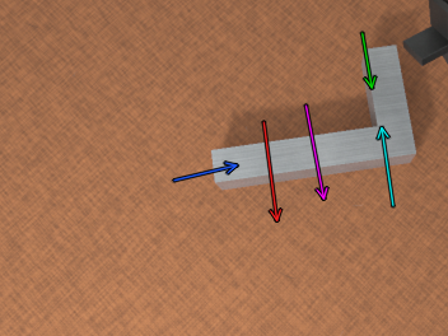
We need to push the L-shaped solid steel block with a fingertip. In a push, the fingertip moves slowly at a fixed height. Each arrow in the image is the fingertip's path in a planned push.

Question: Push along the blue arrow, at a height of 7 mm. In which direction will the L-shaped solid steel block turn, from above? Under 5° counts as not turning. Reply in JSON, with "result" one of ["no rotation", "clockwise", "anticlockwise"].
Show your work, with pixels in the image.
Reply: The push goes from [174, 180] to [236, 165].
In the image, it goes mostly right.
The center of mass is at [335, 137].
The push's line passes through the center of mass.
Pushing right, through the center of mass, slides it with almost no turn.
Answer: {"result": "no rotation"}
